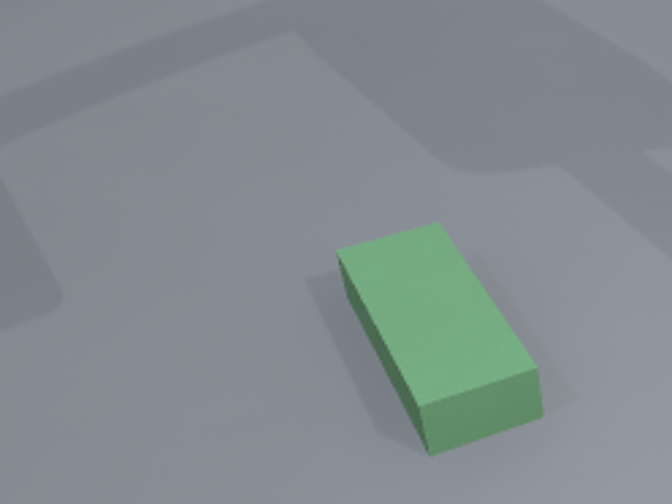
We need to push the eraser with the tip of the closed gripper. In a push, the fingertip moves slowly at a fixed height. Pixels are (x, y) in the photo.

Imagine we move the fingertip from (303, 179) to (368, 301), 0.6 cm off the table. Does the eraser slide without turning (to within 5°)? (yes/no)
no
